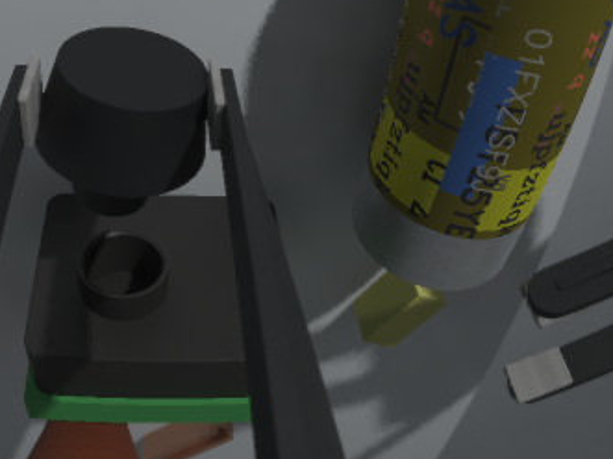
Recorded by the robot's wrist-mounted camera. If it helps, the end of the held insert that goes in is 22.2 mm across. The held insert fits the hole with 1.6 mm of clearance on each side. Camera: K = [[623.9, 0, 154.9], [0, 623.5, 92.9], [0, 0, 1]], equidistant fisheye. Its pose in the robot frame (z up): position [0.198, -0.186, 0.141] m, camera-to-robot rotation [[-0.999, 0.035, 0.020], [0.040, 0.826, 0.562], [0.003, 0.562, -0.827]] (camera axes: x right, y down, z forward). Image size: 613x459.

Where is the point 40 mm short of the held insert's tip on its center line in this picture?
[131, 75]

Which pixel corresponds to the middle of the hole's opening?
[122, 261]

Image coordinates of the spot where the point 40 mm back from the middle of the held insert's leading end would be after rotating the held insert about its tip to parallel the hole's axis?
[107, 72]

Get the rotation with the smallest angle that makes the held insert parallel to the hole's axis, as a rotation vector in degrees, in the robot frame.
[0, 0, 9]

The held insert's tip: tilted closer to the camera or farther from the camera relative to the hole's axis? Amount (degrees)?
Farther, 1°

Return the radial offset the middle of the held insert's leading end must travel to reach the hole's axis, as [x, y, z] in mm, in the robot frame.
[-3.2, 0.2, 0.1]

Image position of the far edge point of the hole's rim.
[121, 233]

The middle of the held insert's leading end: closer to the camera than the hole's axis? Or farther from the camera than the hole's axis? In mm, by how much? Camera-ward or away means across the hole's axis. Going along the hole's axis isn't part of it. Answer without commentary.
Farther, 0.3 mm

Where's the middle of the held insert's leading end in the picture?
[110, 190]

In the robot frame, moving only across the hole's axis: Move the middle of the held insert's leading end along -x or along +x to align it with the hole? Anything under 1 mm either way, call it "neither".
-x

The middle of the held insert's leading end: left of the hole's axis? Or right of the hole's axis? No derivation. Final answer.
Left

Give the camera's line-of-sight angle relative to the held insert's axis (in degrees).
47°

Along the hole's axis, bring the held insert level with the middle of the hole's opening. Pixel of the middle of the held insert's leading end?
[112, 261]

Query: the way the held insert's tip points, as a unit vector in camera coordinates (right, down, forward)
[-0.17, 0.81, 0.56]

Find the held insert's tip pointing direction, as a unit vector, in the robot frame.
[0.21, 0.98, 0.00]

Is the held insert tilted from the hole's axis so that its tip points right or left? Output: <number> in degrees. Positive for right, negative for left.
-9

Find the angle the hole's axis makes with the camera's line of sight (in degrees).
40°
